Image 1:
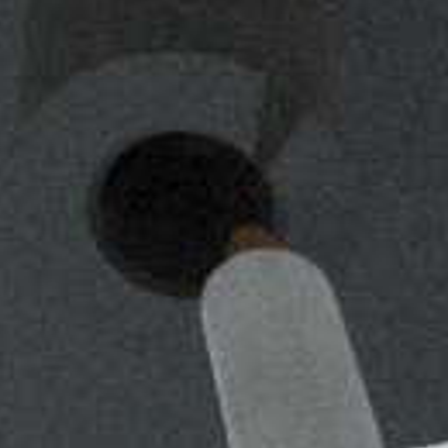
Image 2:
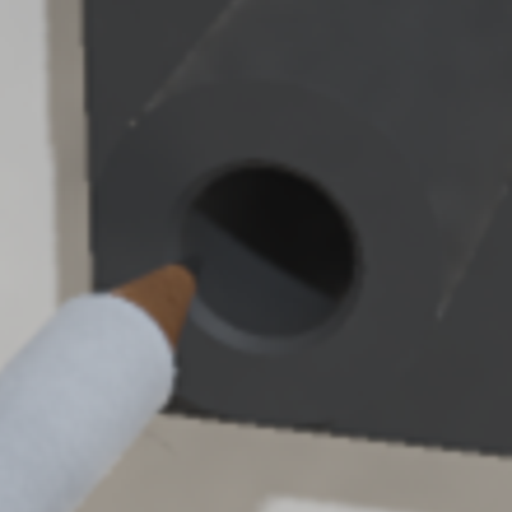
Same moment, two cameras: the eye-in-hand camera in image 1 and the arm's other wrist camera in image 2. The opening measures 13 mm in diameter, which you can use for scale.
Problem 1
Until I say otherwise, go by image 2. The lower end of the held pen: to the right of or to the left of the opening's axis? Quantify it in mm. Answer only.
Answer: left, 4 mm
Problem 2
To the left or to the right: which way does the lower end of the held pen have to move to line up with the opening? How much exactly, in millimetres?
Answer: right, 4 mm
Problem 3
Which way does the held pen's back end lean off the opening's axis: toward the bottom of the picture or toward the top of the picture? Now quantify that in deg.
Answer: up, 0.1 degrees
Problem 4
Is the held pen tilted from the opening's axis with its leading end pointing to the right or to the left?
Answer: right
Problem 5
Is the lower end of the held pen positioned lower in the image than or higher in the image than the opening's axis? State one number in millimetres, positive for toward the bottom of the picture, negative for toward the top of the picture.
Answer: 0
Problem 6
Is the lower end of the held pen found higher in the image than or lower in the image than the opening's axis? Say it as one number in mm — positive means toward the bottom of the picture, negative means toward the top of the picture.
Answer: 0
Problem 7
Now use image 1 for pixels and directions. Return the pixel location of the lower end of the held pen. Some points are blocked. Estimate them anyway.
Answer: x=245, y=221
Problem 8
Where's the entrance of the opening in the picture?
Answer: x=188, y=214
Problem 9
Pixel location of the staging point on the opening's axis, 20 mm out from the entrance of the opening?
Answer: x=191, y=321
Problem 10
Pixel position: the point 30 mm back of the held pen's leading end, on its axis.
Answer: x=290, y=386
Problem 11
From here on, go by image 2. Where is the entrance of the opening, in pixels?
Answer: x=262, y=259
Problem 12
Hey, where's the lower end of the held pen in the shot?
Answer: x=196, y=260
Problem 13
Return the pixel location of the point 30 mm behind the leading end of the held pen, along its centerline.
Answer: x=27, y=450
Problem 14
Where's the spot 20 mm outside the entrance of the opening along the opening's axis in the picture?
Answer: x=180, y=383
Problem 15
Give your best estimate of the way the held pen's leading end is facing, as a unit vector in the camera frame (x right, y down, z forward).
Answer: [0.38, -0.57, 0.73]
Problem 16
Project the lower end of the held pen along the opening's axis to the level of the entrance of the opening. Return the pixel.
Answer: x=205, y=247
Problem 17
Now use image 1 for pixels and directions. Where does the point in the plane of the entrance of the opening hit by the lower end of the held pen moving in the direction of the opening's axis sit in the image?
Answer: x=244, y=210
